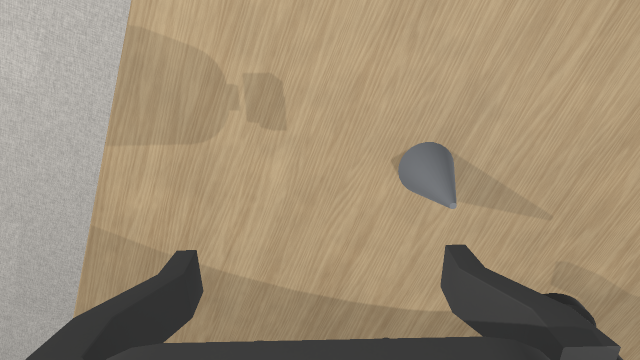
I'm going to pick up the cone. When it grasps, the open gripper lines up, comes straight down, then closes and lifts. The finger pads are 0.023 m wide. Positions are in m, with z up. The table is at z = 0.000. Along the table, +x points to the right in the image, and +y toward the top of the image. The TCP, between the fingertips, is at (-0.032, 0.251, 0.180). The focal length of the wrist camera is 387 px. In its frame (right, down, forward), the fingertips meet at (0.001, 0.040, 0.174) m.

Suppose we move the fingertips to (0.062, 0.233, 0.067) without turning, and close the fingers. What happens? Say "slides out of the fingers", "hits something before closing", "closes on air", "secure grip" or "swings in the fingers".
secure grip

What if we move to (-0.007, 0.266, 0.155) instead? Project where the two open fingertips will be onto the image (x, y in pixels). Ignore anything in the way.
(260, 214) and (481, 210)

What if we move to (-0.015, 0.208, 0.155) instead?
(252, 308) and (450, 304)

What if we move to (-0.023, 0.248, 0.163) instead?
(227, 256) and (448, 251)

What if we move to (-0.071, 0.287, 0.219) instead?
(26, 254) and (369, 247)

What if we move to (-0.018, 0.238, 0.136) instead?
(248, 243) and (441, 239)

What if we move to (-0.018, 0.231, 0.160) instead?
(241, 280) and (452, 275)

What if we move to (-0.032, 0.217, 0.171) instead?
(213, 317) and (429, 312)

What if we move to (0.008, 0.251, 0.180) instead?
(289, 271) and (531, 266)
